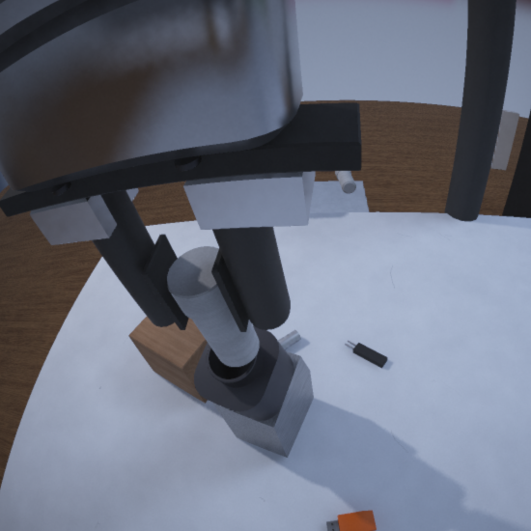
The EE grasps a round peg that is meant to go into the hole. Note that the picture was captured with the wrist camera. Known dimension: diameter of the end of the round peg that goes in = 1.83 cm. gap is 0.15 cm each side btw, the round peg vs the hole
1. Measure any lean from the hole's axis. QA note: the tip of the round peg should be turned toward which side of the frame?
Right
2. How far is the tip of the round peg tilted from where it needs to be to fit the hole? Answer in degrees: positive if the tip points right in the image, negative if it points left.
-4°
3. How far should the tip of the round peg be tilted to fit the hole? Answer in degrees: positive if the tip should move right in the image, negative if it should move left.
+4°
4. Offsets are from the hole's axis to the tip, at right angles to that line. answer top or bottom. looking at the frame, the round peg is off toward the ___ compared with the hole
top
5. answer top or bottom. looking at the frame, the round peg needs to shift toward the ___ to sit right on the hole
bottom
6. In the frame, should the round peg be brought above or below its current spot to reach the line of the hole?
Below
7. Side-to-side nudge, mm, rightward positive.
-6.4 mm
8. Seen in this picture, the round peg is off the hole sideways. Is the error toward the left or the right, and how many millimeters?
Toward the right, 6.4 mm
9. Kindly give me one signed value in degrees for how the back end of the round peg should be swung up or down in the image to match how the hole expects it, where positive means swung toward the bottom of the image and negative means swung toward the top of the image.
+9°
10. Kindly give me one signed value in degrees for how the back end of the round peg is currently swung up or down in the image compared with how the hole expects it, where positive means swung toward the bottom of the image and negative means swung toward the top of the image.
-9°
